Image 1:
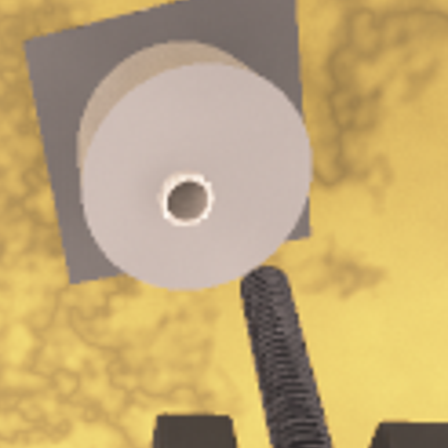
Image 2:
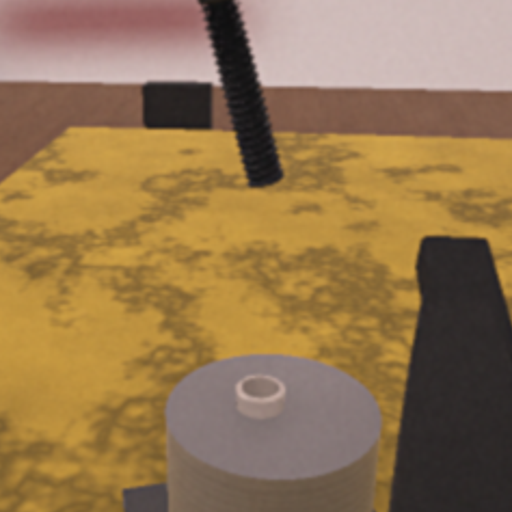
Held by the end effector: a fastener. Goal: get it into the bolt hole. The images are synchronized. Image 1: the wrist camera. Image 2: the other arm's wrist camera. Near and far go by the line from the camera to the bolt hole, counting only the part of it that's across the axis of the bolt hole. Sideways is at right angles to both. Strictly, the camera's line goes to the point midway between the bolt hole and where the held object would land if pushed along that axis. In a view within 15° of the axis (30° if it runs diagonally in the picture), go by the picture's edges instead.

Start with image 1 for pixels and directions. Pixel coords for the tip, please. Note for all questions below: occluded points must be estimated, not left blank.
[263, 284]
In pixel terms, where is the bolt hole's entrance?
[187, 201]
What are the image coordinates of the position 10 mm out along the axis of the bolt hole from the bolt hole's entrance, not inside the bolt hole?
[193, 213]
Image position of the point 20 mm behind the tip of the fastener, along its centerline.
[281, 361]
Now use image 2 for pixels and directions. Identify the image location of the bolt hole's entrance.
[260, 387]
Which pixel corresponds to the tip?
[266, 181]
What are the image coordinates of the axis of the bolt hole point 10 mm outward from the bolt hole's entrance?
[261, 349]
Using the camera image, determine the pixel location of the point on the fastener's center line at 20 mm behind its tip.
[240, 84]
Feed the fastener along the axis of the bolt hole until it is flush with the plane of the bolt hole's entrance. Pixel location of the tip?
[260, 401]
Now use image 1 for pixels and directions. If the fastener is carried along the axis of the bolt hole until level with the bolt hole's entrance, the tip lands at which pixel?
[215, 202]
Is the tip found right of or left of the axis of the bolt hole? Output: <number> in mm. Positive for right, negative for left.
5
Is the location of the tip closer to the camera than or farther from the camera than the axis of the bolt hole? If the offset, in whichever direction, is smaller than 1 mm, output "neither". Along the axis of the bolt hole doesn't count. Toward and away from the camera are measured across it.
Farther
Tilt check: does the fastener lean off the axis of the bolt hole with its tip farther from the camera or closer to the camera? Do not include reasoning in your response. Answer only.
Closer
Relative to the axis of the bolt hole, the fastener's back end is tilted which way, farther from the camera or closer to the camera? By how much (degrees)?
12 degrees farther
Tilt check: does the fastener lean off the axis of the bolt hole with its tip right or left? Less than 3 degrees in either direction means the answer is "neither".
Right
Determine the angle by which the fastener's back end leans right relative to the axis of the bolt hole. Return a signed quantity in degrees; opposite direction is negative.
-9
